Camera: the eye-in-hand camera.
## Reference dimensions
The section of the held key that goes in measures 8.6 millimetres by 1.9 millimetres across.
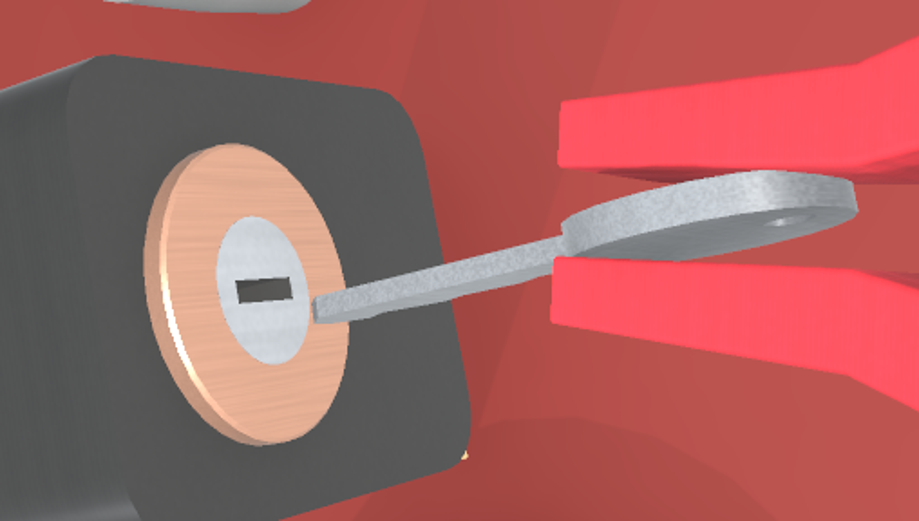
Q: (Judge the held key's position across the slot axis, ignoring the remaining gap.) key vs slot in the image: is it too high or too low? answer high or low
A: low
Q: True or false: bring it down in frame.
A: False
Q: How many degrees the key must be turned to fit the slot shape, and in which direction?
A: 4° counterclockwise
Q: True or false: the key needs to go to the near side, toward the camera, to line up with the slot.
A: False
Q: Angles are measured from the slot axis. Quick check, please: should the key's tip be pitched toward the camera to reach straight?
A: Yes
